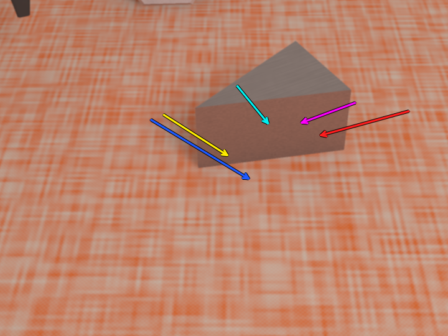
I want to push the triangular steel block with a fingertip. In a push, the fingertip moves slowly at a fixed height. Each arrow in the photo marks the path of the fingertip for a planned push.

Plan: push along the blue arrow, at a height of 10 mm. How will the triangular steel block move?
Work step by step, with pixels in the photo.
The push goes from (151, 119) to (248, 178).
In the photo, it goes mostly right.
The center of mass is at (280, 108). Projected to the push's height, it's at (279, 124).
The push's line passes below the center of mass.
Pushing right, below the center of mass, turns it counterclockwise.
Answer: It slides, and turns counterclockwise by about 45° (seen from above).
